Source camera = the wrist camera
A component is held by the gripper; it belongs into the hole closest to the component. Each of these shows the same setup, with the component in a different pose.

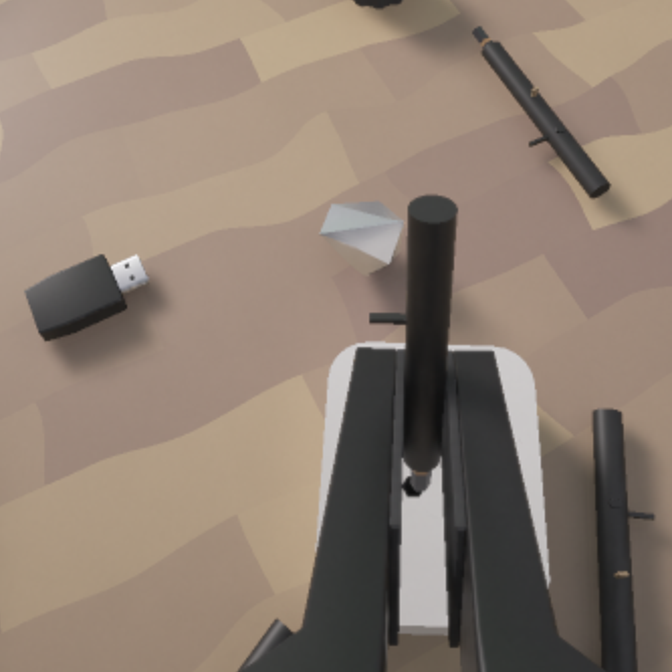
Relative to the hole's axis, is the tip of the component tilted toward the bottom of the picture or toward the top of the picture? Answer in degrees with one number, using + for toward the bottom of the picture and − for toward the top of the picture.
18
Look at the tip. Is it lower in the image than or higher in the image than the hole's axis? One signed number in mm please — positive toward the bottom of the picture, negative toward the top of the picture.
1.2
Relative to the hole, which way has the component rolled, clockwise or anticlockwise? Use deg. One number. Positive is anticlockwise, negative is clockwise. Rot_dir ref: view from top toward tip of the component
-1
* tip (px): (420, 483)
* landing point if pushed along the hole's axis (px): (418, 493)

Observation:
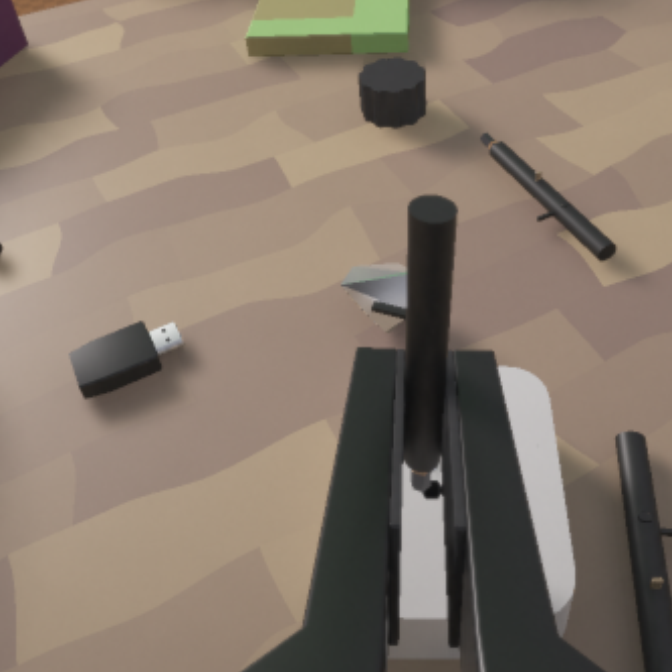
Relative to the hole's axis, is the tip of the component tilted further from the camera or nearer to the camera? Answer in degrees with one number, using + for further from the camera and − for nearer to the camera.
-1
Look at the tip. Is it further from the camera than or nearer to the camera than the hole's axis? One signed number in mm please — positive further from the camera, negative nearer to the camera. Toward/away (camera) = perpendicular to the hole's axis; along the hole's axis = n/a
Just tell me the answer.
-2.9
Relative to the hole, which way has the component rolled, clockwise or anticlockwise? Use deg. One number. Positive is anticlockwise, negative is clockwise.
-17
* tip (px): (420, 483)
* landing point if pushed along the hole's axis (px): (421, 504)

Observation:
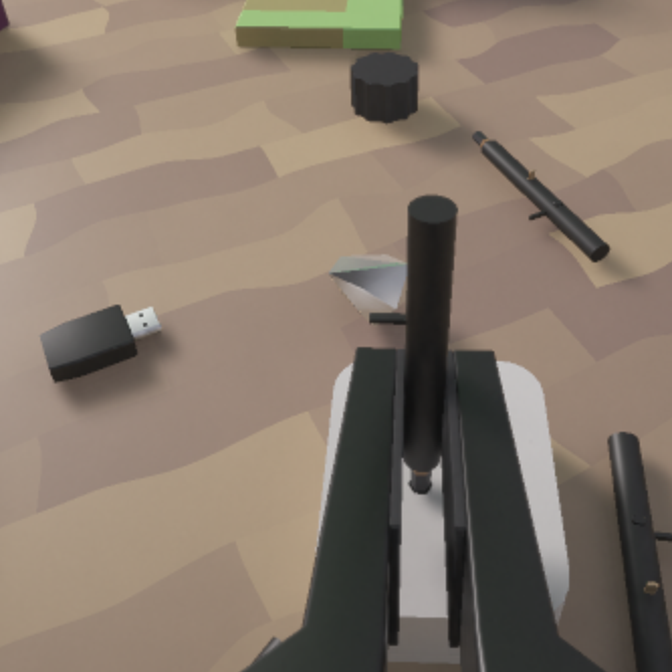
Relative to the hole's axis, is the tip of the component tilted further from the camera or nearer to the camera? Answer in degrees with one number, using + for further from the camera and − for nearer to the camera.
0
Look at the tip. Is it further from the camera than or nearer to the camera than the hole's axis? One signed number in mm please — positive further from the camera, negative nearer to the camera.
0.0
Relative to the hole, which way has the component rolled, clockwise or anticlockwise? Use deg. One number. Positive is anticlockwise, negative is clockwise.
0
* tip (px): (420, 483)
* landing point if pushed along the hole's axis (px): (420, 483)

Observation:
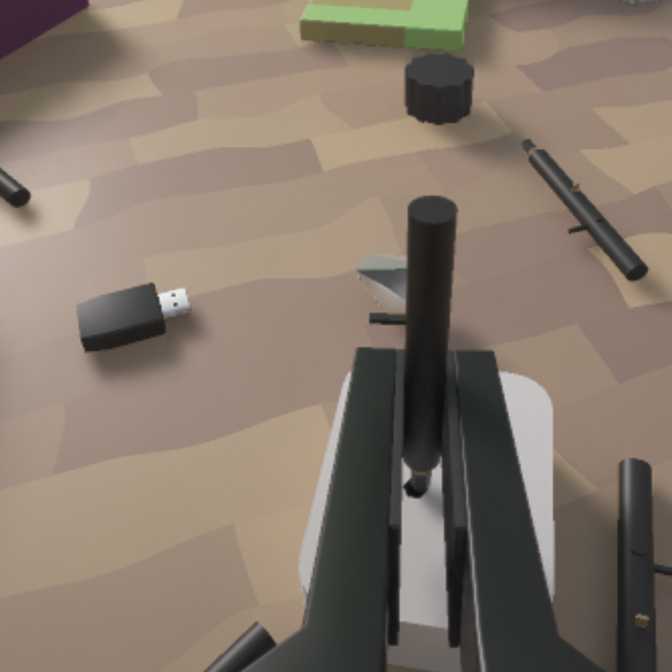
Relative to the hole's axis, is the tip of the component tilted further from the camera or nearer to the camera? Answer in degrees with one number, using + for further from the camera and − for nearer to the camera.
0
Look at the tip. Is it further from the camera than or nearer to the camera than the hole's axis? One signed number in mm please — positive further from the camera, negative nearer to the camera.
0.7
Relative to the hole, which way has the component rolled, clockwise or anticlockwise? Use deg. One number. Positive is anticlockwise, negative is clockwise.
7
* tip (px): (420, 483)
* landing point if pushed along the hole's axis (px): (420, 485)

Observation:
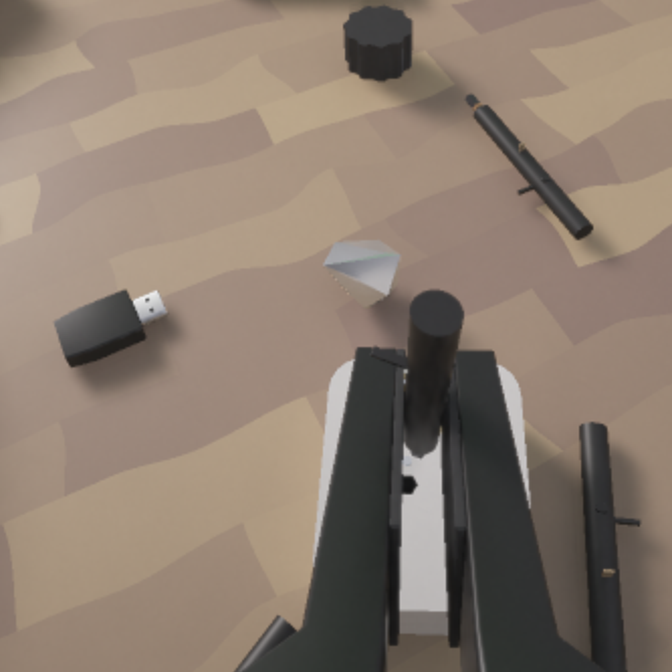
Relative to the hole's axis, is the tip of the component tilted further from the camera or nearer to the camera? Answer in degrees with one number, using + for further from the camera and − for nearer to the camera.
10
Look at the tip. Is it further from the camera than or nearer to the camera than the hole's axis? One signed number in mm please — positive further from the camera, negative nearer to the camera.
0.6
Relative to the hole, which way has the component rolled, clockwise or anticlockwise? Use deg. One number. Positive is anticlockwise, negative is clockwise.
-19
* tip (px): (419, 449)
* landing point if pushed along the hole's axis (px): (416, 482)

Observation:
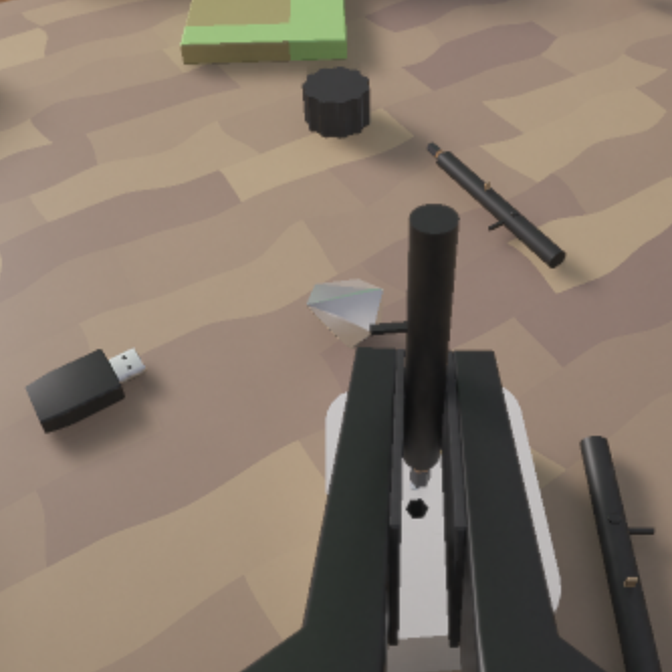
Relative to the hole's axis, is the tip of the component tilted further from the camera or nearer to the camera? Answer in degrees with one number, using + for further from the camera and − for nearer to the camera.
0
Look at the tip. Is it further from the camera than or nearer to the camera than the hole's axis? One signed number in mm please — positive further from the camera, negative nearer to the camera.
-1.7
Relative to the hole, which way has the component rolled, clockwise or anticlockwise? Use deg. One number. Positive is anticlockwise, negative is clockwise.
2
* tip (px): (420, 479)
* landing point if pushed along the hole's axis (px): (418, 516)
